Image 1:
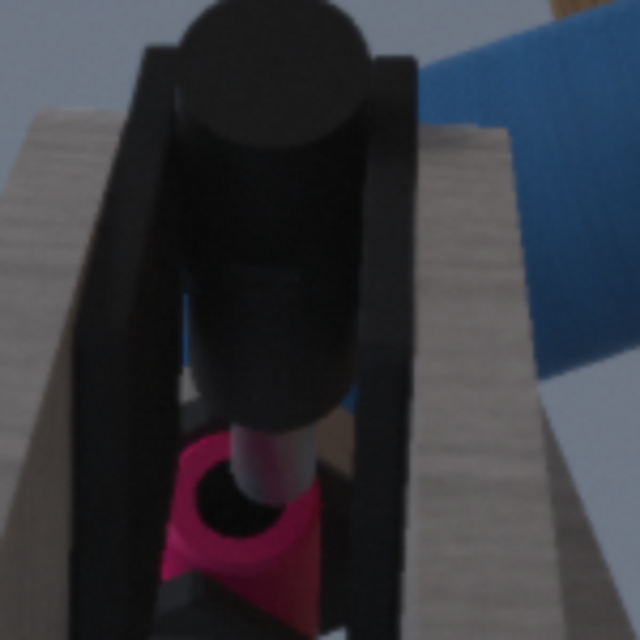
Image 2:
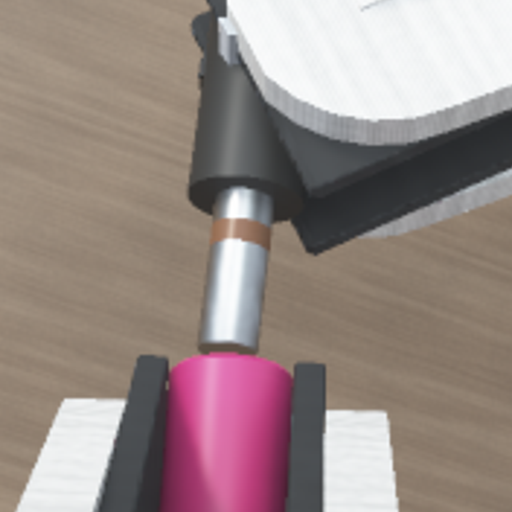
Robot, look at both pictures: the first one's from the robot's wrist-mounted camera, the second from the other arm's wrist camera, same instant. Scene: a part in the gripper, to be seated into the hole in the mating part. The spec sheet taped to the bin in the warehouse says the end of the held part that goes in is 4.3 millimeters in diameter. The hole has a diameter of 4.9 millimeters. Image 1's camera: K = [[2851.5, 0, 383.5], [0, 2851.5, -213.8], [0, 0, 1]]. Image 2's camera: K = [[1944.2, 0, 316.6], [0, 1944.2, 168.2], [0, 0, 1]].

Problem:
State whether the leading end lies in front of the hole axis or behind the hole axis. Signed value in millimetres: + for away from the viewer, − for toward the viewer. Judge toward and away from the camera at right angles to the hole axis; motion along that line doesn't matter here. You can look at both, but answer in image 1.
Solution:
+0.4

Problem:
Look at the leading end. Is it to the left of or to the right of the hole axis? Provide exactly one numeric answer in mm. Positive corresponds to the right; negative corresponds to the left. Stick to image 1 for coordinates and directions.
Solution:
+1.8

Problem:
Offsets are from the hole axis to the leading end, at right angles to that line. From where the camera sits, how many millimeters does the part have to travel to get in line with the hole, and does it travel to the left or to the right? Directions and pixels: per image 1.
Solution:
1.8 mm, to the left

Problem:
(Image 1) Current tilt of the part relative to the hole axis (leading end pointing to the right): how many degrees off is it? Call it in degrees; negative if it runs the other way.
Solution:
0

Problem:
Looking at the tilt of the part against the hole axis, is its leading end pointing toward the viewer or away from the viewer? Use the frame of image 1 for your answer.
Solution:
Away
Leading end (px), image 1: (274, 469)
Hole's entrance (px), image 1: (240, 497)
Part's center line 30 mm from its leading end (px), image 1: (273, 135)
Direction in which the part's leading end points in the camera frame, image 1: [-0.03, 0.66, 0.75]
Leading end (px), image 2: (227, 351)
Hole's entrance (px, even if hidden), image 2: (231, 372)
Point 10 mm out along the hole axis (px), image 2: (240, 236)
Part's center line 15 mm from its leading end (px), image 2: (250, 155)
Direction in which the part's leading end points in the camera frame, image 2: [-0.09, 0.90, -0.42]
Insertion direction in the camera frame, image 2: [-0.04, 0.91, -0.42]
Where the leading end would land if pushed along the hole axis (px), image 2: (225, 380)
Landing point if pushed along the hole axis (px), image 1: (274, 490)
